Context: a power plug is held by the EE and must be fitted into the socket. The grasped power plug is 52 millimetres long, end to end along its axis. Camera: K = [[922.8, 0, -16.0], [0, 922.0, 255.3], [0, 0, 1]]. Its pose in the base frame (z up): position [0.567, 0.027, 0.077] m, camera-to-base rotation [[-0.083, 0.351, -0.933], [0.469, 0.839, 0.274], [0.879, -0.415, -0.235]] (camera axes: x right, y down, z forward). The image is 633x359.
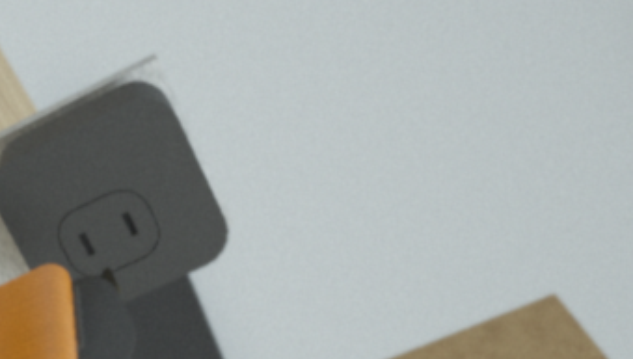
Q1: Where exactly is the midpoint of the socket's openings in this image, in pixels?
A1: (108, 234)
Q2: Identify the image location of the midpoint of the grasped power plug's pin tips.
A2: (88, 287)
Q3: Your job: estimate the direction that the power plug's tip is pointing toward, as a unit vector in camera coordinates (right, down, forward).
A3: [0.26, -0.39, 0.88]
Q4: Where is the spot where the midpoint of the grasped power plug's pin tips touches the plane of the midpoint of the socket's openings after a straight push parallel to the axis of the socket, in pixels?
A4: (85, 243)
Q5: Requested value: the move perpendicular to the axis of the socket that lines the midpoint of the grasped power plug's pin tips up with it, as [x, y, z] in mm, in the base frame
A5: [0.0, 0.2, 6.5]
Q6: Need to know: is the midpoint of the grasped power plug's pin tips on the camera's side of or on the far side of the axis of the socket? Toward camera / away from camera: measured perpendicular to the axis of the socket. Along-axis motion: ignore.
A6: far side
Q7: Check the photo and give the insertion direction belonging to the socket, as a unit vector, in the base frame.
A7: [-1.00, 0.00, 0.00]
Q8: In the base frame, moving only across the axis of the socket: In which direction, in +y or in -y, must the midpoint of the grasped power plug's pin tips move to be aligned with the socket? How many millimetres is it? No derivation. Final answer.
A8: 0 mm
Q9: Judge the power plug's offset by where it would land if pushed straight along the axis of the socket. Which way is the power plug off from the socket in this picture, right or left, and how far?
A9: Left, 6 mm
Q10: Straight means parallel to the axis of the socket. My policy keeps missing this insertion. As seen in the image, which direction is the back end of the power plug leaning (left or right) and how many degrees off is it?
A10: Left, 11 degrees
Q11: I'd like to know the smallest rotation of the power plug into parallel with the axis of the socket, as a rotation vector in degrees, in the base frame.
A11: [0, -11, 2]
